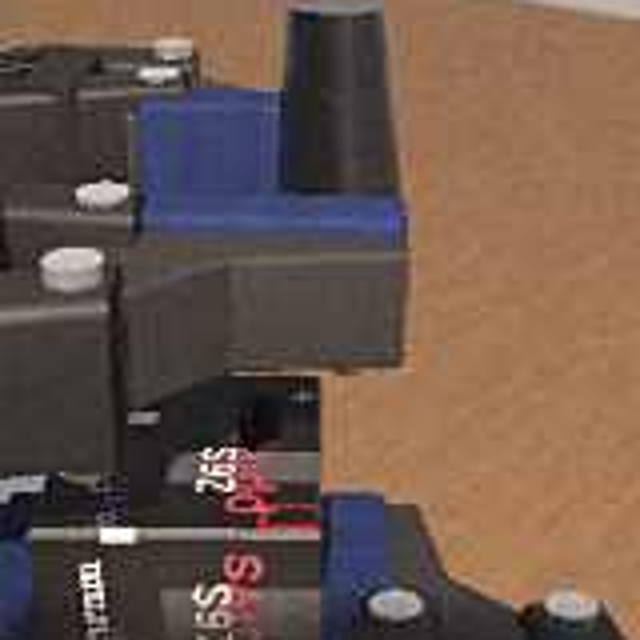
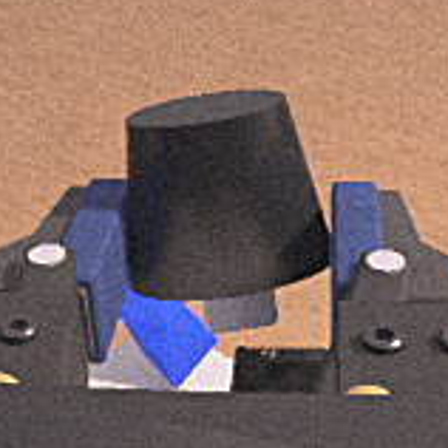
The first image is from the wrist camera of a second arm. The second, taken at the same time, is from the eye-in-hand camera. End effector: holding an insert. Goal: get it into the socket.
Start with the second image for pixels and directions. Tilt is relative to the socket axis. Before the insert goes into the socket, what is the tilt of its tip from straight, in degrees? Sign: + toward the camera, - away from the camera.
-2°
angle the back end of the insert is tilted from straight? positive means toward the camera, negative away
+2°
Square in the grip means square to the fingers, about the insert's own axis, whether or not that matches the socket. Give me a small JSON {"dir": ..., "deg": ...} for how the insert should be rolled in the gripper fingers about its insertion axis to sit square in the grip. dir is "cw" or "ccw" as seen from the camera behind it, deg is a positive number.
{"dir": "cw", "deg": 8}
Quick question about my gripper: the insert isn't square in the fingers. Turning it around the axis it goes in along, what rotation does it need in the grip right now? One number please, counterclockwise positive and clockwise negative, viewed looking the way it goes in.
-8°
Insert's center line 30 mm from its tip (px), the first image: [335, 69]
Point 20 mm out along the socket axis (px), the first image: [257, 228]
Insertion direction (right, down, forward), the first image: [-0.01, 0.83, 0.56]
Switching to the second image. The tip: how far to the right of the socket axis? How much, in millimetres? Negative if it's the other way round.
-9.0
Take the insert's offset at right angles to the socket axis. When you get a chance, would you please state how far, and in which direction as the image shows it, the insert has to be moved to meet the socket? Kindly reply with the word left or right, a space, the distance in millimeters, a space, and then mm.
right 9.0 mm
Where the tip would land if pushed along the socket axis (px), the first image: [343, 377]
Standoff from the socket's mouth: 2.1 mm
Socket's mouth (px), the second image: [303, 370]
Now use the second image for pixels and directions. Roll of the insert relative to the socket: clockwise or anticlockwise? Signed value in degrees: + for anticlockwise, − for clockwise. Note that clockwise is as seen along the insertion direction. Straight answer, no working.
8
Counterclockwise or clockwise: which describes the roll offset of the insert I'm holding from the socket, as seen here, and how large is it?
Counterclockwise, 8°.
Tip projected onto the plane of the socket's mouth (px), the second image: [242, 335]
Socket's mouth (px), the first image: [260, 420]
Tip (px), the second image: [242, 324]
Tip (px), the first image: [343, 359]
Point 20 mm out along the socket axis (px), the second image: [304, 254]
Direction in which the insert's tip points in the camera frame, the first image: [0.03, 0.88, 0.47]
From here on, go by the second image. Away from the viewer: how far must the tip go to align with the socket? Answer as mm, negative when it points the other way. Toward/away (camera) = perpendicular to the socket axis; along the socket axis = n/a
-8.7
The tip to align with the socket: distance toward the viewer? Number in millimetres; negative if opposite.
8.7
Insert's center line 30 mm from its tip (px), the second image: [212, 150]
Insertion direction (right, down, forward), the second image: [0.00, 0.88, 0.48]
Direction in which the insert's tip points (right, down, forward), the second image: [0.10, 0.85, 0.51]
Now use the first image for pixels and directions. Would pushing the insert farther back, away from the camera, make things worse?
Yes
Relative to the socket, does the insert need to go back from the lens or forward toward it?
Forward toward the lens, 9.3 mm.
